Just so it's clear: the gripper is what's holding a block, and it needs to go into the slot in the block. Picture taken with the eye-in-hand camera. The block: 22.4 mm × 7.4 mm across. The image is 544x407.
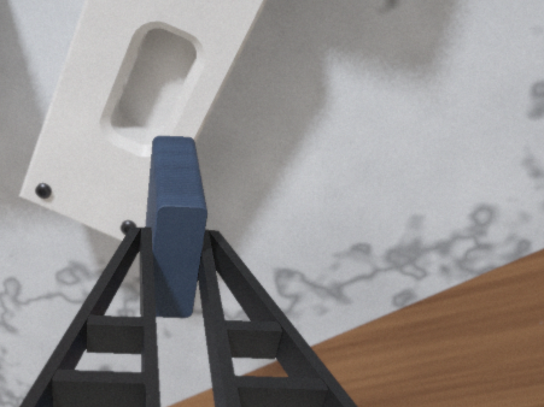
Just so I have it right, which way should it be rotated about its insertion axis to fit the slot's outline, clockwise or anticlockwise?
Clockwise
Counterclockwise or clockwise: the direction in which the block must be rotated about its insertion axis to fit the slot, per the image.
clockwise
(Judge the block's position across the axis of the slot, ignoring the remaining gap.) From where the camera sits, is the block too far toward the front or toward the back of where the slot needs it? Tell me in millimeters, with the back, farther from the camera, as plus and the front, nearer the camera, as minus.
+3.3 mm
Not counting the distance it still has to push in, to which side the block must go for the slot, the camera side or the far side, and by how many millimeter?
To the camera side, 3.3 mm.
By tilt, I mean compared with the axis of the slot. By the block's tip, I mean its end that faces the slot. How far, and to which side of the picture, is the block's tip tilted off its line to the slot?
12° to the left
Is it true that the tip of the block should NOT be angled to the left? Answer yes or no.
yes
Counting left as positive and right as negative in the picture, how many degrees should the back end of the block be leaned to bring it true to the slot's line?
12°
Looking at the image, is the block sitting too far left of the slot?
No
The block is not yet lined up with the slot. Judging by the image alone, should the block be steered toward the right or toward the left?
Toward the left
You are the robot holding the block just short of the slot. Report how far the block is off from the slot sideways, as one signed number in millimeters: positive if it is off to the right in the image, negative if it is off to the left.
+10.0 mm
